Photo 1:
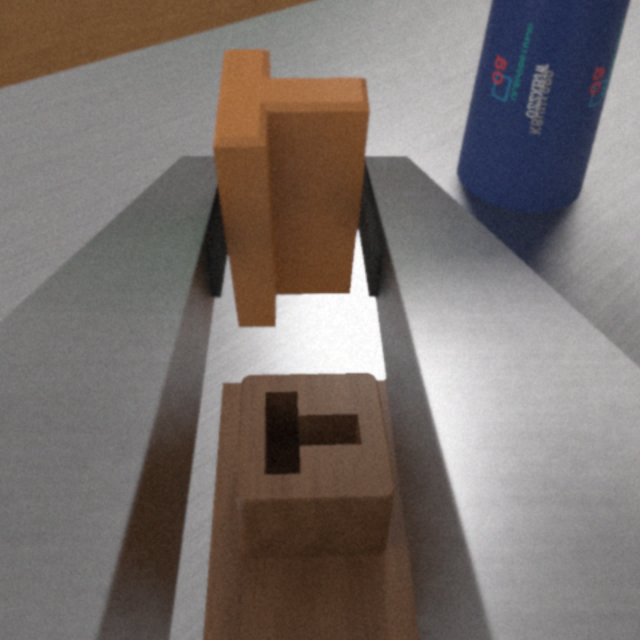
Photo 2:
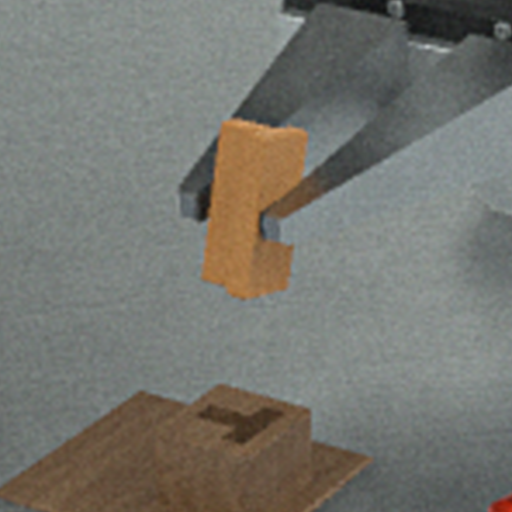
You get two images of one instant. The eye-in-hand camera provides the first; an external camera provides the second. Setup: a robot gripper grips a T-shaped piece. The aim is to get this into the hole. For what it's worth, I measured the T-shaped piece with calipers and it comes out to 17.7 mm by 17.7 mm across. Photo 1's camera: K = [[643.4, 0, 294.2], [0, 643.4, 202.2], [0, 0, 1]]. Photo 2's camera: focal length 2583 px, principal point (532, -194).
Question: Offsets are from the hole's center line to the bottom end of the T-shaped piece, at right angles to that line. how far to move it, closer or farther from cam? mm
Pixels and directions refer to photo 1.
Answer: closer, 1.5 mm
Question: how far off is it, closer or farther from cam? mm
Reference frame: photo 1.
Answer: farther, 1.5 mm
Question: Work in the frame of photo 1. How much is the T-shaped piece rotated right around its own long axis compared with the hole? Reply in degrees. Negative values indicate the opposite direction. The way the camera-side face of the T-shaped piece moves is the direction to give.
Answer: -2
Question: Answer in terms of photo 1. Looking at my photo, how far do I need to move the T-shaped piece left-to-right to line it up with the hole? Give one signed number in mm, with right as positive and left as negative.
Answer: +3.3 mm
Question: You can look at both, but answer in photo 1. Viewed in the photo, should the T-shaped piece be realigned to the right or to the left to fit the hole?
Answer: Right
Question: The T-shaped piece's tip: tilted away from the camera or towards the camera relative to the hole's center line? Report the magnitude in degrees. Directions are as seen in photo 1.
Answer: away, 14°
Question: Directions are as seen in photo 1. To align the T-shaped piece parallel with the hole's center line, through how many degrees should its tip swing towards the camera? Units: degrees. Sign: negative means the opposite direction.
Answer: 14
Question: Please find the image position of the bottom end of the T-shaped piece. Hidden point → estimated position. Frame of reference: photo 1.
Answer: (295, 282)
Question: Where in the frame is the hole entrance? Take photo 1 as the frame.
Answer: (312, 429)
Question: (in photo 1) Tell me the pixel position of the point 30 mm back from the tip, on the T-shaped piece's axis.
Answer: (294, 150)
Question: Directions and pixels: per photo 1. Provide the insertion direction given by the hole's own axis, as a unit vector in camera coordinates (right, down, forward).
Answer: [0.00, 0.82, 0.57]
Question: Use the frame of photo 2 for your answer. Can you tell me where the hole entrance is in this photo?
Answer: (233, 419)
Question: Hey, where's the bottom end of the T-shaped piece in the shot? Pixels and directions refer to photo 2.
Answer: (237, 287)
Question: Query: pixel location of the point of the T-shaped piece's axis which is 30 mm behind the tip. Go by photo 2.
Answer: (253, 166)
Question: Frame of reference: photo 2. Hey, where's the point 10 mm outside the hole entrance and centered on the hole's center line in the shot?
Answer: (232, 382)
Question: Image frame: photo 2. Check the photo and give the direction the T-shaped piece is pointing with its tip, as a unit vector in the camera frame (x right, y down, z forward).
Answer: [-0.13, 0.99, 0.06]
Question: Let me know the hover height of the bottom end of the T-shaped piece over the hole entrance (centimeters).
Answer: 3.71 cm
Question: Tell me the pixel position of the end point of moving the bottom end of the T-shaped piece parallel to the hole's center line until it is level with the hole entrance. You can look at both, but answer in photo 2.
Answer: (240, 425)
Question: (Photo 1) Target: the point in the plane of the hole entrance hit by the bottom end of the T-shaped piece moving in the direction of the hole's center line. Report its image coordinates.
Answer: (295, 423)
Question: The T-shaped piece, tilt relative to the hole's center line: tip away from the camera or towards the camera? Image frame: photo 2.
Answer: towards
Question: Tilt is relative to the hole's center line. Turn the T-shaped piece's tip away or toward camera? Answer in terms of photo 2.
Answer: away
